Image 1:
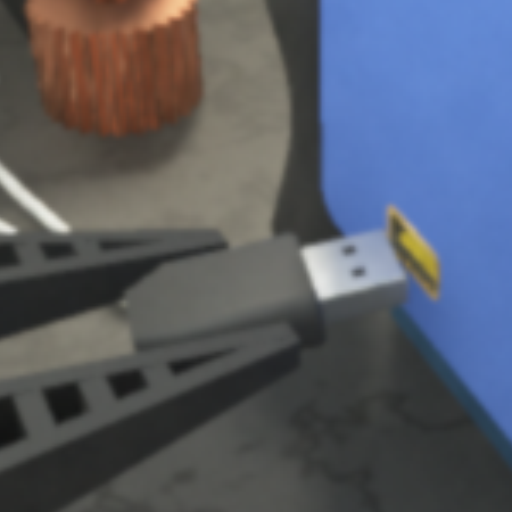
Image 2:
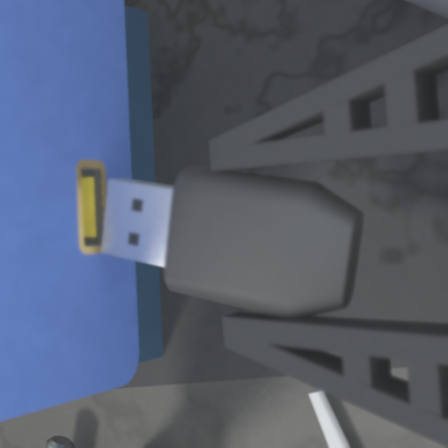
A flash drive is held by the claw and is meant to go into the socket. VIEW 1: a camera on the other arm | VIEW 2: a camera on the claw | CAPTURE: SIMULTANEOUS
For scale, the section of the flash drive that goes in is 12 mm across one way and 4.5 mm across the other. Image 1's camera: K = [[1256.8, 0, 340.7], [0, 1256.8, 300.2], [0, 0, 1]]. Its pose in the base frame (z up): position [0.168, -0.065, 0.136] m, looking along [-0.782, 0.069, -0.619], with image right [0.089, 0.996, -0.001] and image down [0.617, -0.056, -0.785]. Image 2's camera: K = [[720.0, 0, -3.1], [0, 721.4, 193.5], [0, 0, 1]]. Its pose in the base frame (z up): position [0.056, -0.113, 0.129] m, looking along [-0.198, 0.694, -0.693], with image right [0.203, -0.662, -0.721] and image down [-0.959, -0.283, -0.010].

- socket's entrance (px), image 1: [412, 251]
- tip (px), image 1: [397, 264]
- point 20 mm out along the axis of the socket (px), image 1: [273, 291]
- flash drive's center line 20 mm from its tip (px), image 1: [252, 301]
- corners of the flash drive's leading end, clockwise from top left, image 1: [383, 227], [407, 276], [410, 303], [387, 253]
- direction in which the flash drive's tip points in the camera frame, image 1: [0.96, -0.24, 0.10]
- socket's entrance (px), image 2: [92, 206]
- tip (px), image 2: [110, 215]
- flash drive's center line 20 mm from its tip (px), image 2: [231, 237]
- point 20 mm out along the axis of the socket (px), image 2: [204, 200]
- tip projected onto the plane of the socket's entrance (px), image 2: [103, 215]
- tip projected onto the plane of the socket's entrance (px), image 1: [407, 261]

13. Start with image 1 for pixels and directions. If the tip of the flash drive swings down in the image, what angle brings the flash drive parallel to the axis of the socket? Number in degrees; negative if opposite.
-2

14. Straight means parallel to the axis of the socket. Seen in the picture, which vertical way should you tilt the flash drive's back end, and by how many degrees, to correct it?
Down, 2°

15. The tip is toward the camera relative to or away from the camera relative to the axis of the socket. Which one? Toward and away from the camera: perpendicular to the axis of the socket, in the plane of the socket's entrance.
away

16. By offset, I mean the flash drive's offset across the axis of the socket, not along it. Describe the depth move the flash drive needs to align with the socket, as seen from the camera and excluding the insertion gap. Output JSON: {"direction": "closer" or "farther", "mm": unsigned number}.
{"direction": "closer", "mm": 3}

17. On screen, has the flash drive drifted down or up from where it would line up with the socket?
Down

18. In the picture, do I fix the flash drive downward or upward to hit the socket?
Fix it upward in the picture.

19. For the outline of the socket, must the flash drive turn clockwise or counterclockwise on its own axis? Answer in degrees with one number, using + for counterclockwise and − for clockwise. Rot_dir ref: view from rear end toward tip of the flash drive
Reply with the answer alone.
-3

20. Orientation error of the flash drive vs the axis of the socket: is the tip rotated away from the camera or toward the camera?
toward

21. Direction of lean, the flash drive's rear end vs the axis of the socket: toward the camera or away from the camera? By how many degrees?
away, 14 deg
